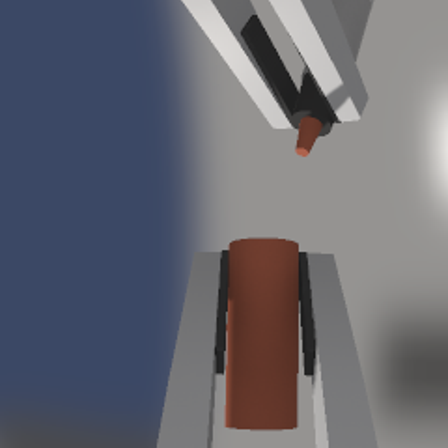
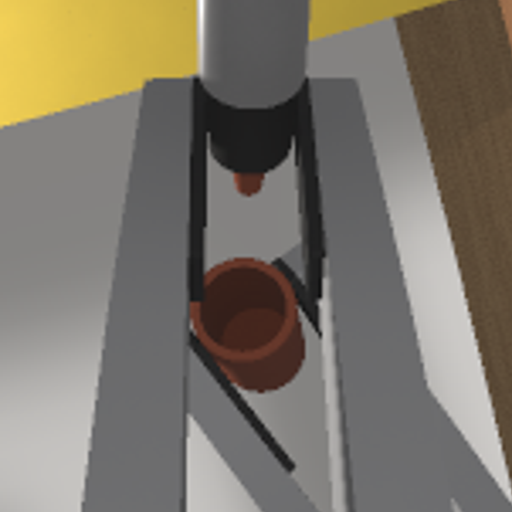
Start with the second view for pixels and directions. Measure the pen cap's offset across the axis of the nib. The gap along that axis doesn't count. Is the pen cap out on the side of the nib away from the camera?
No

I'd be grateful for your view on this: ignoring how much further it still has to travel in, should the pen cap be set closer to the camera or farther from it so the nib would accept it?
farther

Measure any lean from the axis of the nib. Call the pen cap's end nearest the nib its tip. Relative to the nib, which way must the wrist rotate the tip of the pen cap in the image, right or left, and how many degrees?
Right, 5 degrees

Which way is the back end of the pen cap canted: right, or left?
It's canted right.

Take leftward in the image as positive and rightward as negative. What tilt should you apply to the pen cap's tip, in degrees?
-5°

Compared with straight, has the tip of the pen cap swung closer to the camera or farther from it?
closer
